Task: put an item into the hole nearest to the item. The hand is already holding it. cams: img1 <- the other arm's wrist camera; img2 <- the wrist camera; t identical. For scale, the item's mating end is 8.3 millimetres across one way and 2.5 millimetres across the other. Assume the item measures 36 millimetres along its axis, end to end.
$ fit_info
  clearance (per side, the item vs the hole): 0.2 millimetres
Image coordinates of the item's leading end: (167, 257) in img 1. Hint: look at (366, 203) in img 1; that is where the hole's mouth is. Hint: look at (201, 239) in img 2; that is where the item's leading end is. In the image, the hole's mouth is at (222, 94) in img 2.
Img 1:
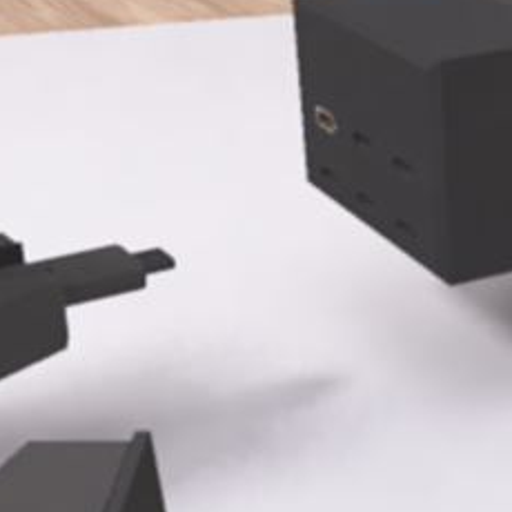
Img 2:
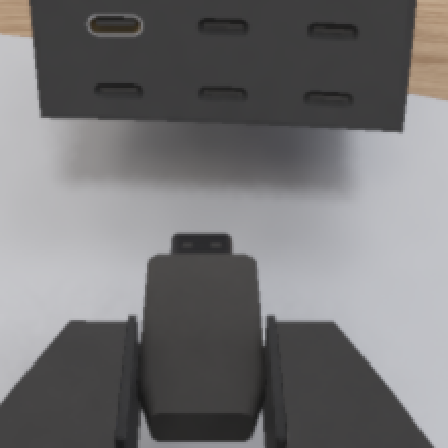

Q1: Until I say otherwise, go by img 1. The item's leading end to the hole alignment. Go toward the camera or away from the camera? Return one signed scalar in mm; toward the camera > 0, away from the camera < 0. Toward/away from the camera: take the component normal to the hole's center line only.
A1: +0.9
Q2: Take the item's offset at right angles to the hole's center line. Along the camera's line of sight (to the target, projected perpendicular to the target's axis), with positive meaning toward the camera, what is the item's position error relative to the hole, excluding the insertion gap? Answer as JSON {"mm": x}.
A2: {"mm": -0.9}
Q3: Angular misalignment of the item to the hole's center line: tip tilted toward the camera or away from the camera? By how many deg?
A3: 5 deg away
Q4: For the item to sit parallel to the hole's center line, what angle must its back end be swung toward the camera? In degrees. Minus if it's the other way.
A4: -5
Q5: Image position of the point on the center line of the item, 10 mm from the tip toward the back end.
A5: (116, 269)
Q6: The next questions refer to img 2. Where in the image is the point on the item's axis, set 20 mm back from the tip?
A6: (201, 332)
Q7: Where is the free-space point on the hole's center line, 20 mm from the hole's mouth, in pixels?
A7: (213, 149)
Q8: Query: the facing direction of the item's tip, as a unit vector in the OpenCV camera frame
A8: [0.03, -0.58, 0.81]
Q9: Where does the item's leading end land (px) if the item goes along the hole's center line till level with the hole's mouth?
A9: (223, 107)
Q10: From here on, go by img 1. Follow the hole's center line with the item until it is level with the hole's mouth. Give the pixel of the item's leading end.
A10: (367, 215)
